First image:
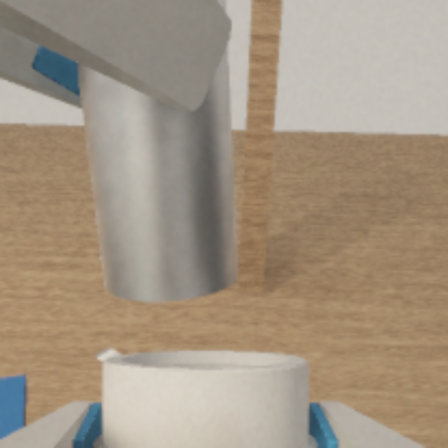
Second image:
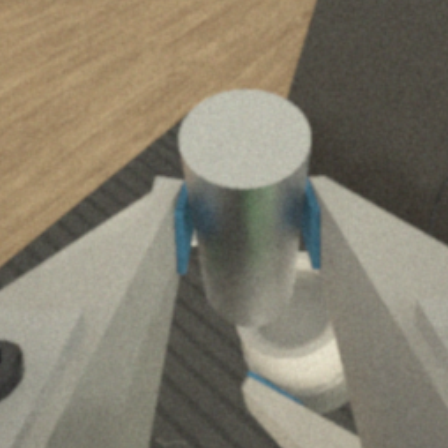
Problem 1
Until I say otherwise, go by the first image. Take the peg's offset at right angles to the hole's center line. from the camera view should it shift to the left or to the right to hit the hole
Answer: to the right
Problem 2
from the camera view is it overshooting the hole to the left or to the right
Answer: to the left
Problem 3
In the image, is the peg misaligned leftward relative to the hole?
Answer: Yes
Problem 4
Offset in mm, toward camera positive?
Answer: -6.1 mm
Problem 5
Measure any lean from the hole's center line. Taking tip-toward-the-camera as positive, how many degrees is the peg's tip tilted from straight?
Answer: -20 degrees
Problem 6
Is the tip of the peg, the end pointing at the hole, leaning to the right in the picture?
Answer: Yes
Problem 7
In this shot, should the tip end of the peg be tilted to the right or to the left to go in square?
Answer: It should be tilted to the left.
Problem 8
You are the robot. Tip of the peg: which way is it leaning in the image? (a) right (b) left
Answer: a
